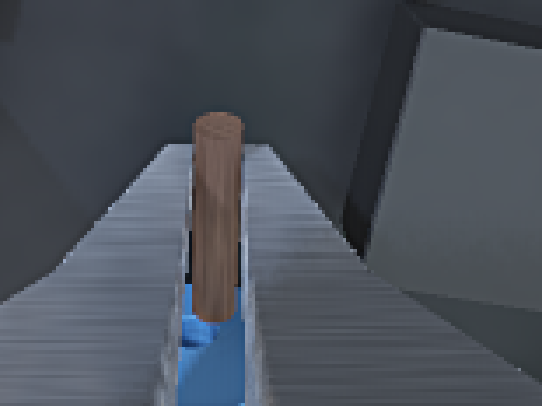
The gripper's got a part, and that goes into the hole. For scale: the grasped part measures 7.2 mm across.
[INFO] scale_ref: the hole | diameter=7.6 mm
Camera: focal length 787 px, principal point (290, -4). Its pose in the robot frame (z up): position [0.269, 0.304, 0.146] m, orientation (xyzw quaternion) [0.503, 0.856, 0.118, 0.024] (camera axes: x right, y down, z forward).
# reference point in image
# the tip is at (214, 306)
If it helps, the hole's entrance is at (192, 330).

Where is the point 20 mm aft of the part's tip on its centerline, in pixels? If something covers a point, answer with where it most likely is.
(216, 209)

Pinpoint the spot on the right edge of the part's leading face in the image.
(235, 306)

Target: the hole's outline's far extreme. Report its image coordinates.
(193, 316)

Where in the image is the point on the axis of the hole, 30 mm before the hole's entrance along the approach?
(196, 160)

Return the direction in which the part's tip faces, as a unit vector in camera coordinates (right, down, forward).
[-0.06, 0.91, 0.41]

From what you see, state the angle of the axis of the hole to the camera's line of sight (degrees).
54 degrees

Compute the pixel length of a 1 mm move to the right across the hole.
6.1

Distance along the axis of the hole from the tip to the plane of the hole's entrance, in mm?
3.3 mm

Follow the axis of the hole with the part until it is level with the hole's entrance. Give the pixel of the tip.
(213, 324)

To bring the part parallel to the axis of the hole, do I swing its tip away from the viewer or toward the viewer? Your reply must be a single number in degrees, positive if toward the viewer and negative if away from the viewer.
11

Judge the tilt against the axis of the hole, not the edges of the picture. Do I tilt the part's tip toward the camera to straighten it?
Yes.

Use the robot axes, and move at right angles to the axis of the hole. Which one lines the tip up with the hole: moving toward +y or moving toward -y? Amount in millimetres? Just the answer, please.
-y, 3.0 mm

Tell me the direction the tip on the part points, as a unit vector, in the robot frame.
[0.87, 0.45, -0.19]

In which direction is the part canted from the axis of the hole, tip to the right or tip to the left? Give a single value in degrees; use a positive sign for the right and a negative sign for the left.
0

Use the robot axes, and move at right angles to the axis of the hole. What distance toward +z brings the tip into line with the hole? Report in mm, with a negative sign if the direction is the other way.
1.6
